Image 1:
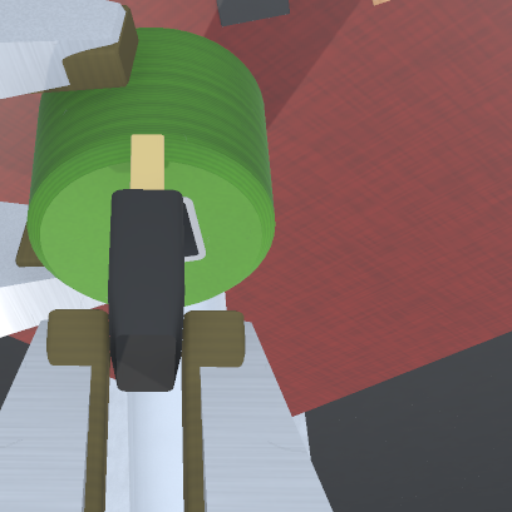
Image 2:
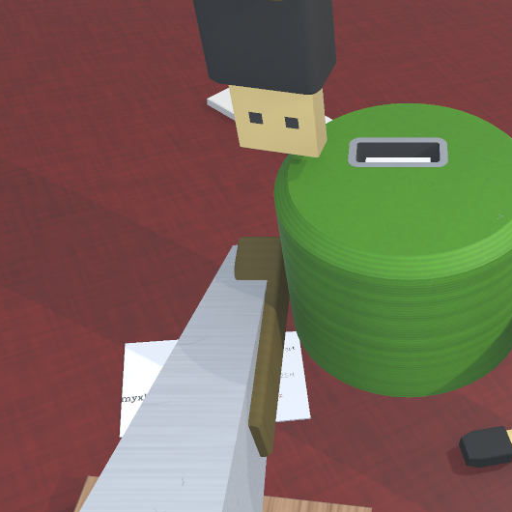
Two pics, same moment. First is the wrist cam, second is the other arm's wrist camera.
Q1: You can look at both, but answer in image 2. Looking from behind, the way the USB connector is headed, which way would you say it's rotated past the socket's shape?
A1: Clockwise.
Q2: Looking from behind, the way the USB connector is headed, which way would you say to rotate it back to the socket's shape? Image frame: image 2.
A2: Counterclockwise.
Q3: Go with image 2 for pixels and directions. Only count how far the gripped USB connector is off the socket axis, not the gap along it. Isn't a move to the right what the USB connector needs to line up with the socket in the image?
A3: Yes
